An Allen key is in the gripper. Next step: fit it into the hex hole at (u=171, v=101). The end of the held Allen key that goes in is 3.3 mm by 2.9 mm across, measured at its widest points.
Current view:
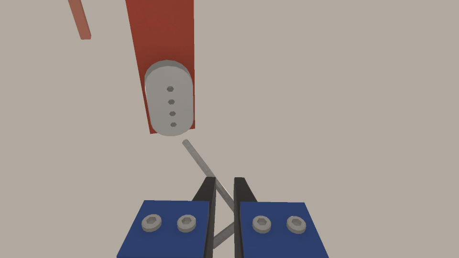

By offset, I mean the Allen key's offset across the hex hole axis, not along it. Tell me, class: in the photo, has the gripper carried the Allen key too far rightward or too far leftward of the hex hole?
It has carried it too far rightward.
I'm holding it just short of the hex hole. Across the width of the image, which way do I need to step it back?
To the left.
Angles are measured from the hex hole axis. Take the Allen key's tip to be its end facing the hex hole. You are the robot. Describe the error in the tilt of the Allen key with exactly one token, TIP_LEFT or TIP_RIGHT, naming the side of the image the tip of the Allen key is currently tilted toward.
TIP_LEFT
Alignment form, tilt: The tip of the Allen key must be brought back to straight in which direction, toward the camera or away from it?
The tip must be brought back 12° away from the camera.
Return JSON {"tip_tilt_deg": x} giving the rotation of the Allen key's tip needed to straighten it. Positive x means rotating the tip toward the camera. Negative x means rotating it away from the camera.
{"tip_tilt_deg": -12}
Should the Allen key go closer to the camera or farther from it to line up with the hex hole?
Closer
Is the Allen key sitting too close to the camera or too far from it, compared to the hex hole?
Too far
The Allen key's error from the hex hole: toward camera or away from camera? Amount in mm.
Away from camera, 3.9 mm.
